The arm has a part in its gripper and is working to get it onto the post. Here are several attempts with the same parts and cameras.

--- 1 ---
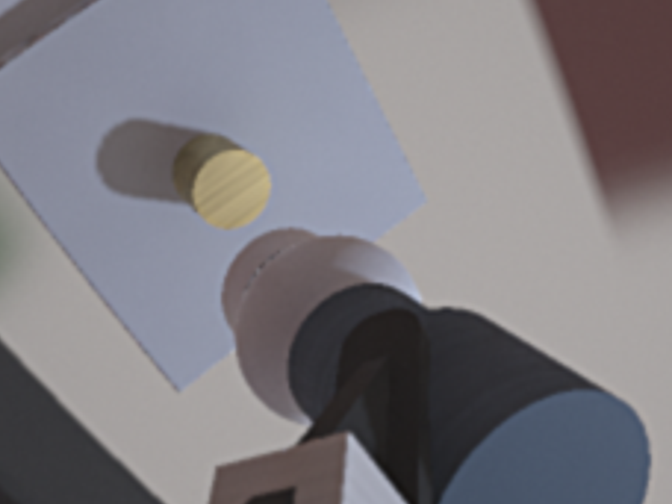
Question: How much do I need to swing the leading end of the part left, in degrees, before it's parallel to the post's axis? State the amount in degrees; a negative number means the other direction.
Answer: 2
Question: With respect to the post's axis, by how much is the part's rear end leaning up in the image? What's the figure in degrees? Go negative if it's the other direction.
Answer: 4
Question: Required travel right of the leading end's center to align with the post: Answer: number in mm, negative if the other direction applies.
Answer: 7.8
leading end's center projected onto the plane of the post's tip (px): [201, 212]
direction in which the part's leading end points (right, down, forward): [-0.50, -0.32, 0.80]

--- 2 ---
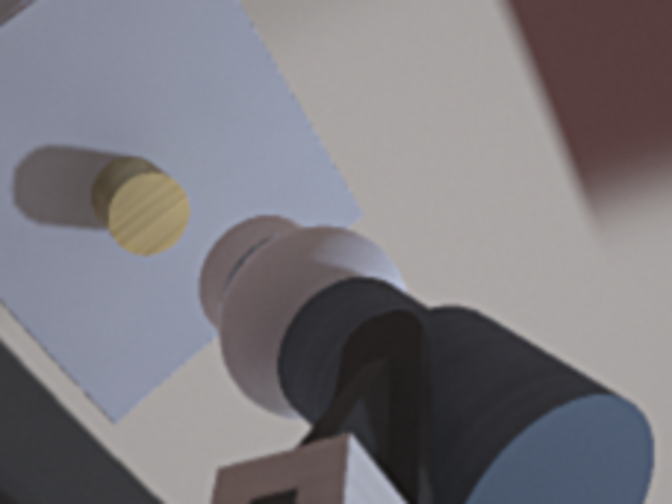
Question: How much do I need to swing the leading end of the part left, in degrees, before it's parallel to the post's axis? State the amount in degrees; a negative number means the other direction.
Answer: 0
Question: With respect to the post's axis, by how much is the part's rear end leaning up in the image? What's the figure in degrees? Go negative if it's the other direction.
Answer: 0
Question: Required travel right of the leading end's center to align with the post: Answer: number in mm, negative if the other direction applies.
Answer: -6.8
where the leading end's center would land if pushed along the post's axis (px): [179, 209]
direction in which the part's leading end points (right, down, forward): [-0.56, -0.35, 0.75]
